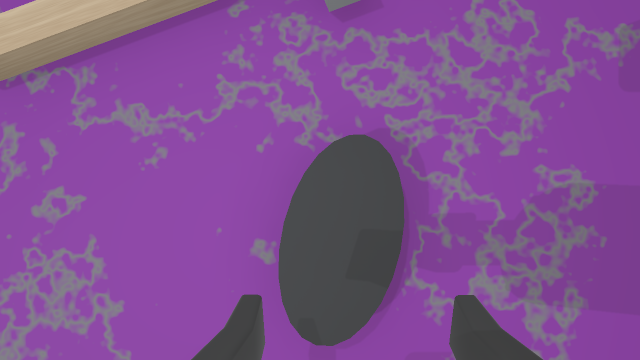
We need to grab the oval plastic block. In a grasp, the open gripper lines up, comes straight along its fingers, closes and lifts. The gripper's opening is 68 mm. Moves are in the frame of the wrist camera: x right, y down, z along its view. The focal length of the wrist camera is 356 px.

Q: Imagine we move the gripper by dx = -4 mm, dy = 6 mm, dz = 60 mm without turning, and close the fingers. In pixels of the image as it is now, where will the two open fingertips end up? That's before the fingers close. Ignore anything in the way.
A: (274, 287) and (402, 287)

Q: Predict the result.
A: It's held firmly, and lifts cleanly.
